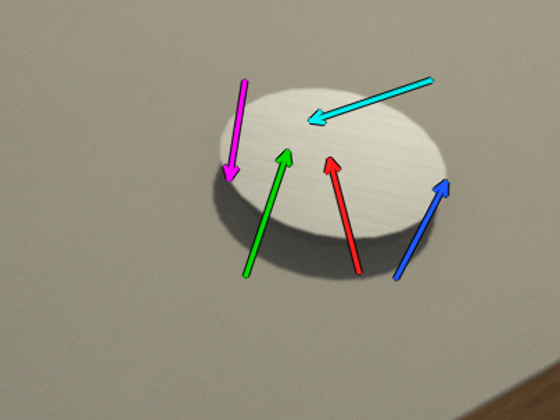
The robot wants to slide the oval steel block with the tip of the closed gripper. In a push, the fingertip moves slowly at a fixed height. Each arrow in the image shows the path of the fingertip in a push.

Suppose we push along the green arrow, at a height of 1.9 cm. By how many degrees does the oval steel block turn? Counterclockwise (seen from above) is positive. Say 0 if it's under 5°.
-30
